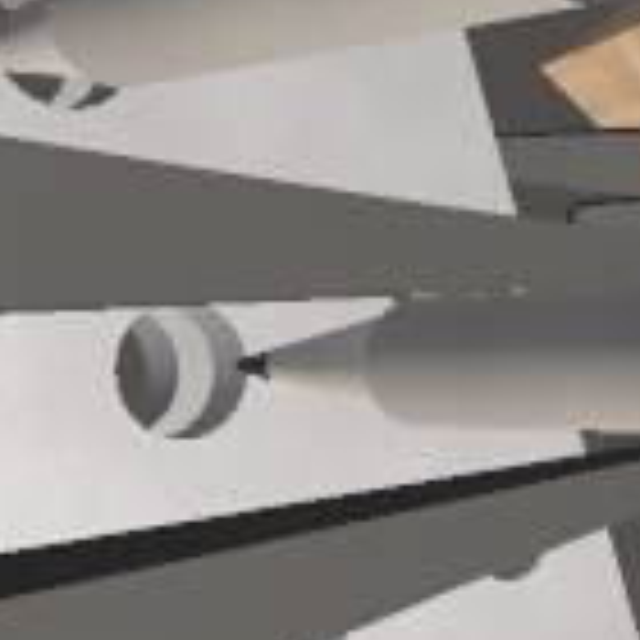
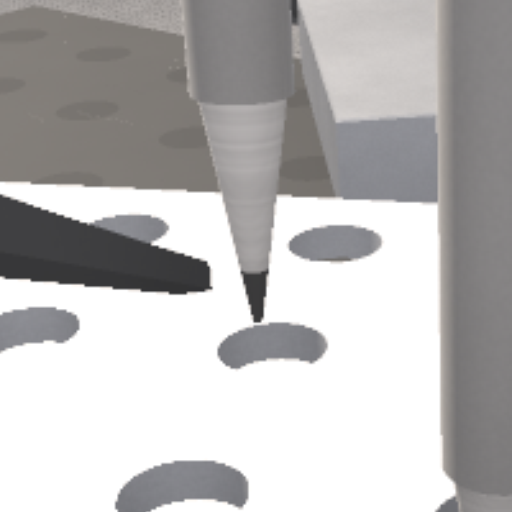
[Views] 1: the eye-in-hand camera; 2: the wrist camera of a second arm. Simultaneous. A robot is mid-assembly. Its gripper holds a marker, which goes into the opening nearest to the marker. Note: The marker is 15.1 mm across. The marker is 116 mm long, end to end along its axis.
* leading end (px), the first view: (240, 365)
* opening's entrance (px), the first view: (184, 369)
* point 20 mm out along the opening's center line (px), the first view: (290, 364)
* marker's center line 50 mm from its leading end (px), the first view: (511, 360)
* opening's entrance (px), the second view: (272, 347)
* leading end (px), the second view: (258, 320)
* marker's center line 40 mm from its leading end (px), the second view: (239, 57)
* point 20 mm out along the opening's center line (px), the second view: (261, 231)
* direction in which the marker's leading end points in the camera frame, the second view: [0.00, 0.87, 0.49]
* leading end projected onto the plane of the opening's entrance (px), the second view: (261, 356)
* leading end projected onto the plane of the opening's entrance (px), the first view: (208, 367)
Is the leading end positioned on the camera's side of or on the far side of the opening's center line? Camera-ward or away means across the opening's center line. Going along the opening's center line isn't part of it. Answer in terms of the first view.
far side
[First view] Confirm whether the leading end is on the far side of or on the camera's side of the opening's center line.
far side
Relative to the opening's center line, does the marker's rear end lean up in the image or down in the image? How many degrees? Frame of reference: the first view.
down, 1 degree
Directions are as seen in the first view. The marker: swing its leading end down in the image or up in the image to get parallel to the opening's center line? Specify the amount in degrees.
down, 1 degree
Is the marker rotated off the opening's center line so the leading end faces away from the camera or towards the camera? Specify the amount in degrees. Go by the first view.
away, 4 degrees
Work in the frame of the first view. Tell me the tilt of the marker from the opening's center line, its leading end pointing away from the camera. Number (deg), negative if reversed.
+4
